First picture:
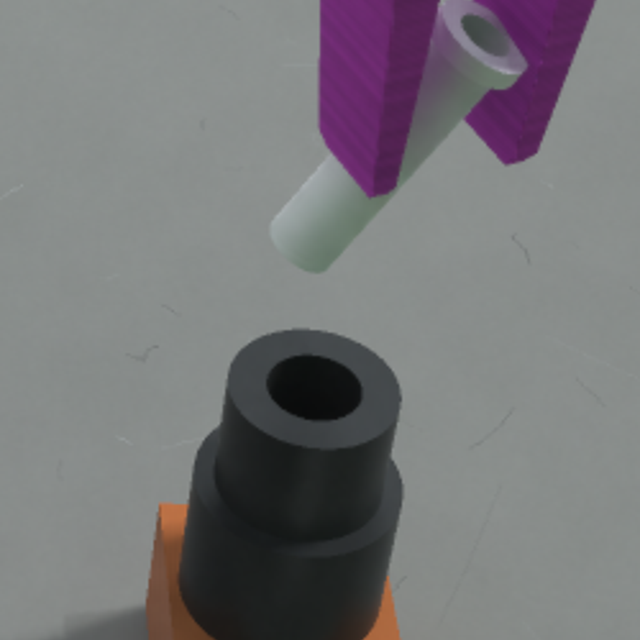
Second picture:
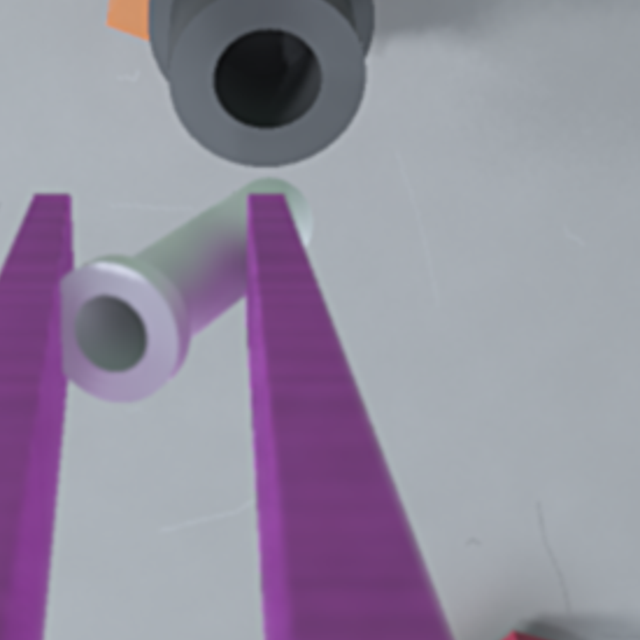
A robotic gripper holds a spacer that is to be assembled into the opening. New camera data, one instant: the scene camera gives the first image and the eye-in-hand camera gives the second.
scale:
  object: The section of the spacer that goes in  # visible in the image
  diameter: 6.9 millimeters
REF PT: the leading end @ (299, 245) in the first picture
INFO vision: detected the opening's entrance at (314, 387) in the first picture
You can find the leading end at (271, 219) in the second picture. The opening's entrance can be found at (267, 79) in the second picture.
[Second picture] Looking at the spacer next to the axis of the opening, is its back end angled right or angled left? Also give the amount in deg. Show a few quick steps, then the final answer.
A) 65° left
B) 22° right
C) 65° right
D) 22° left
Leading end at (271, 219)
20 mm back along its center line: (169, 292)
If it were straight, that would be at (286, 361)
The difference has a component of 108.4 px left
At about 14.63 px/mm, that's 108.4 / 14.63 = 7.4 mm
Its back end leans asin(7.4 / 20) = 22° that way, so its leading end points right
Answer: D
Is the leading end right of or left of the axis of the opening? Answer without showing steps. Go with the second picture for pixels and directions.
Left
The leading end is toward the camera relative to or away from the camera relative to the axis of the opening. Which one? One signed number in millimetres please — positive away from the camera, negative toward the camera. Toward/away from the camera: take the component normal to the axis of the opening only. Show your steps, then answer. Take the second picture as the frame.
The second picture: leading end at (271, 219), opening at (267, 79)
The first picture: leading end at (299, 245), opening at (314, 387)
Let g be the gap along the axis, d the offset away from the second picture's camera, and s the offset to the right in the second picture
s ≈ -0.9 mm
In the second picture it looks 11.0 mm out along the axis: 0.41 g + 0.91 d + 0.01 s = 11.0
In the first picture it looks 13.0 mm out along the axis: 0.74 g + 0.5 d - 0.45 s = 13.0
Solving: g = 12.7 mm, d = 6.4 mm
Answer: 6.4
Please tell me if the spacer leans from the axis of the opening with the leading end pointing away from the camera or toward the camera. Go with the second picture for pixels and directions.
Away
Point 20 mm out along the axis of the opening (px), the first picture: (342, 227)
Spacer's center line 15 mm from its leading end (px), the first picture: (392, 140)
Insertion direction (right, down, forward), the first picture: [-0.05, 0.79, 0.61]
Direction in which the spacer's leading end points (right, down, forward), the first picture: [-0.49, 0.66, 0.57]
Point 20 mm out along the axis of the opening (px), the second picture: (280, 191)
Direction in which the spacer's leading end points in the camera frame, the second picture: [0.40, -0.27, 0.88]
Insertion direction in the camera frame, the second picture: [0.00, -0.51, 0.86]
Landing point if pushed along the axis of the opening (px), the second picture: (264, 148)
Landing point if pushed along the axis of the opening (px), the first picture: (283, 344)
